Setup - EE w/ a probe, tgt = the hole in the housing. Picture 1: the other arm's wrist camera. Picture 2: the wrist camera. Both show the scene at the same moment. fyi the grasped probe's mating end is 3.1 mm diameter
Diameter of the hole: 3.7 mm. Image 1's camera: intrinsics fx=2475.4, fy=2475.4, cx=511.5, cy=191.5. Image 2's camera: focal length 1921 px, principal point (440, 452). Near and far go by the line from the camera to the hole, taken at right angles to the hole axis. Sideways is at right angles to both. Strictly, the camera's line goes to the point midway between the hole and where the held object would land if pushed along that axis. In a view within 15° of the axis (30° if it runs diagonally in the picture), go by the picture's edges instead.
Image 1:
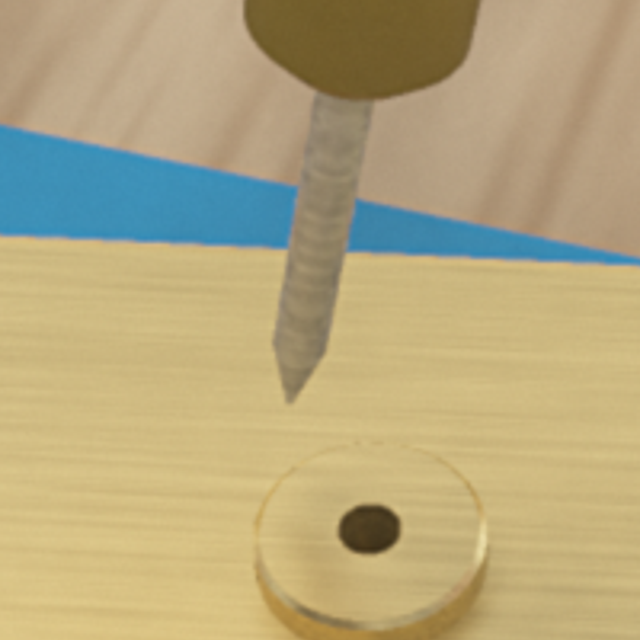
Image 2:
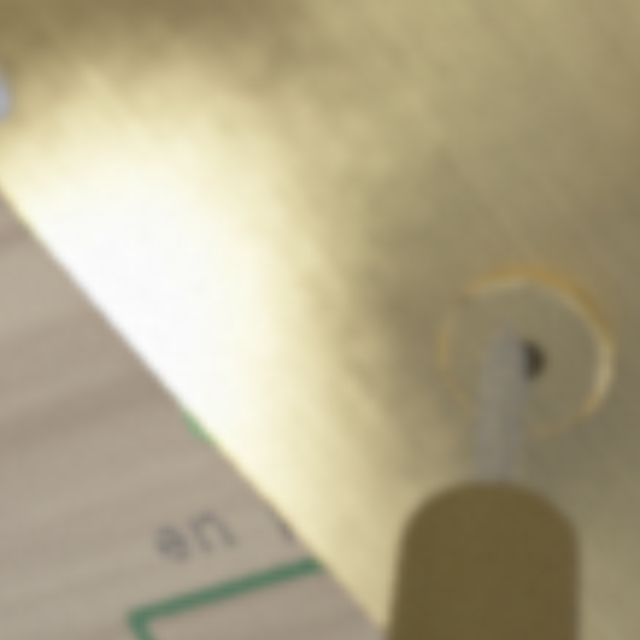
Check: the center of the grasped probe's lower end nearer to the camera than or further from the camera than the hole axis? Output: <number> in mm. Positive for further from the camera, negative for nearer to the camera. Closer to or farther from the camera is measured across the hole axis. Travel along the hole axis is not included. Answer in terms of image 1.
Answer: 5
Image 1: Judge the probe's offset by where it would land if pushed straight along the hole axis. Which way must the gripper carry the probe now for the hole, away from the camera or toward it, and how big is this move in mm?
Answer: Toward the camera, 5 mm.
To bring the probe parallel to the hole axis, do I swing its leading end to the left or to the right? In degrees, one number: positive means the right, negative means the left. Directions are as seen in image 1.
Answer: 11
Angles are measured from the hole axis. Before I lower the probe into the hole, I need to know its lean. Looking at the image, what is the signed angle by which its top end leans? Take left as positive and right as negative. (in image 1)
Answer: -11°
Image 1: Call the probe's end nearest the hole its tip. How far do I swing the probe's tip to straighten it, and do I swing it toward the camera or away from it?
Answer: 4°, away from the camera
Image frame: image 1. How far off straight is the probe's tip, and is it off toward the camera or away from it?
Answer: 4°, toward the camera
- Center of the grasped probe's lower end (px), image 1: (289, 402)
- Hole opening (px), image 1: (369, 529)
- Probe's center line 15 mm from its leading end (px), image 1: (325, 205)
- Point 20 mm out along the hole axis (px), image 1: (353, 293)
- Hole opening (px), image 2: (522, 360)
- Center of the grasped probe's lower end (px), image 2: (508, 323)
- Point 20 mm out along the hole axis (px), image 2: (459, 492)
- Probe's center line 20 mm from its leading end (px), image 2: (494, 484)
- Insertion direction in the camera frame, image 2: [0.26, -0.50, 0.83]
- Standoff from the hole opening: 6 mm
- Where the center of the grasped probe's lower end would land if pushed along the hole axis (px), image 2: (526, 288)
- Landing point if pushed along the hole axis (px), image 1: (296, 468)
